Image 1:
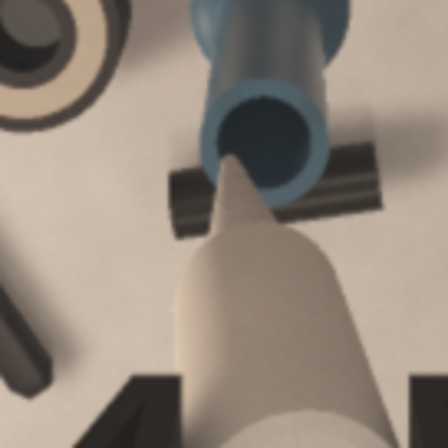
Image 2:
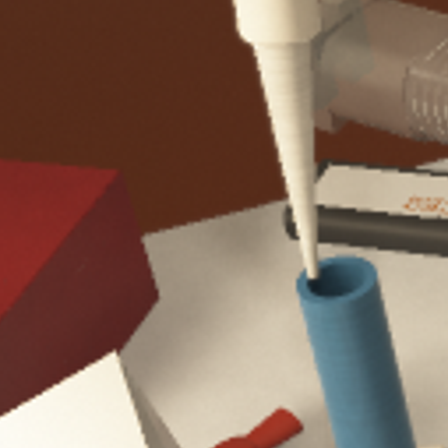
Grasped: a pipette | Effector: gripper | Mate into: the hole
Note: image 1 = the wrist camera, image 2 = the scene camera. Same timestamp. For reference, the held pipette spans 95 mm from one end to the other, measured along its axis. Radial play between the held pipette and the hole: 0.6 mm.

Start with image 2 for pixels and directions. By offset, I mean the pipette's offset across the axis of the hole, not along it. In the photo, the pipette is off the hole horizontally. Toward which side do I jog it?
The right side

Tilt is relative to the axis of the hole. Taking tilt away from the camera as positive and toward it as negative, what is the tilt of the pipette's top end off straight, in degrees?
+8°

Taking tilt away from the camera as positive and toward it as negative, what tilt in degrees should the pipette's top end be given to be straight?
-8°

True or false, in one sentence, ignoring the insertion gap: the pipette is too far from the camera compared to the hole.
False, it is not too far from the camera.

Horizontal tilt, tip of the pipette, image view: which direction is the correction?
Right

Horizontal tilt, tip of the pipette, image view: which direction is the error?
Left

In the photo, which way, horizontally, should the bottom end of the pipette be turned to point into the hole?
Right
